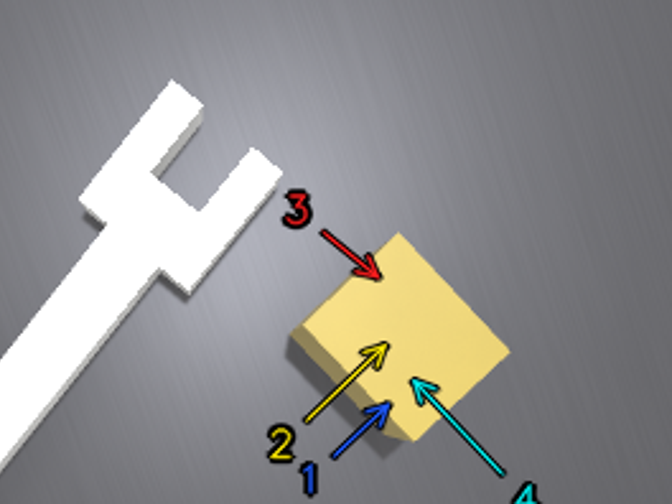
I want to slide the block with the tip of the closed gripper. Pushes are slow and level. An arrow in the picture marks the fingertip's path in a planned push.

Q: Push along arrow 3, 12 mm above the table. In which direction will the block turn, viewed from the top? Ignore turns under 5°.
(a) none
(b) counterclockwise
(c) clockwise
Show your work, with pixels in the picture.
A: The push goes from (323, 232) to (377, 276).
In the picture, it goes mostly right.
The center of mass is at (391, 342).
The push's line passes above the center of mass.
Pushing right, above the center of mass, turns it clockwise.
Answer: c
